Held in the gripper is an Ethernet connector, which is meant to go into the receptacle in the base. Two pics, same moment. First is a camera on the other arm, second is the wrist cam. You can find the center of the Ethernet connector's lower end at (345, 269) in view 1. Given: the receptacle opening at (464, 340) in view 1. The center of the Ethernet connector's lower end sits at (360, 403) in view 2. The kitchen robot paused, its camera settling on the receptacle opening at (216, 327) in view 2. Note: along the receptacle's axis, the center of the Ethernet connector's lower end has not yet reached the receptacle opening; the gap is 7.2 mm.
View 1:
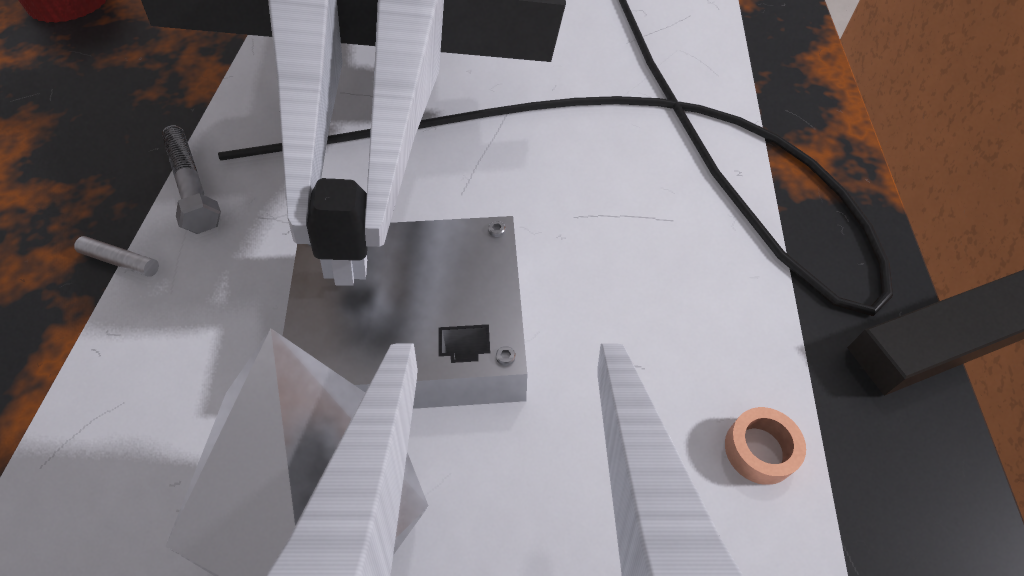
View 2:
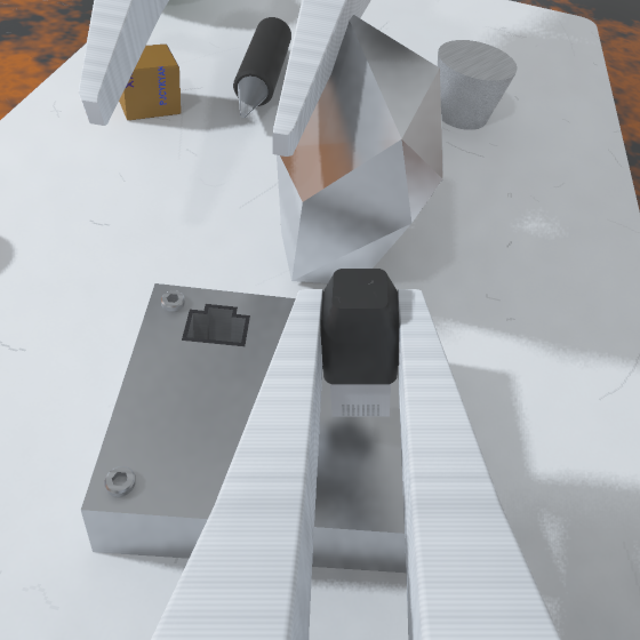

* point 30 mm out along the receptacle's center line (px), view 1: (455, 279)
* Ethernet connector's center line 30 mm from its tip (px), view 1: (336, 203)
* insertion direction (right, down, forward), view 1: [0.00, 0.55, 0.83]
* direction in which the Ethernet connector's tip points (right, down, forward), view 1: [-0.16, 0.52, 0.84]
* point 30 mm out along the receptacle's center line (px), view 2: (218, 233)
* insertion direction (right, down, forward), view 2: [-0.16, 0.73, 0.66]
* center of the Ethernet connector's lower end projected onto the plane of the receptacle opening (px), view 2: (355, 422)
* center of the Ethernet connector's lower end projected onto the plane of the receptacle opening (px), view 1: (351, 283)
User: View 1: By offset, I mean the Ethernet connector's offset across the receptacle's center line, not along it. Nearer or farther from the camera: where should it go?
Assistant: nearer
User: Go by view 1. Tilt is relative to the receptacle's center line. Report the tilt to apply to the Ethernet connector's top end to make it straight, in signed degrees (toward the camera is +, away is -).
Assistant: -5°
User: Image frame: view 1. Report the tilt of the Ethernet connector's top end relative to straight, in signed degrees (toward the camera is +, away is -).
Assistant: +5°
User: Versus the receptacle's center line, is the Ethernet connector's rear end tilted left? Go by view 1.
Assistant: no
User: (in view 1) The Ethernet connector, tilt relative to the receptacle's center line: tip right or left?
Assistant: left
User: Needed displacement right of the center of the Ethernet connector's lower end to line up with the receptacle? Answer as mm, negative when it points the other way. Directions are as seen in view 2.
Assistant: -33
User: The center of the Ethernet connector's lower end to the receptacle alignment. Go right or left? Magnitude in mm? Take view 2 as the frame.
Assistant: left, 33 mm
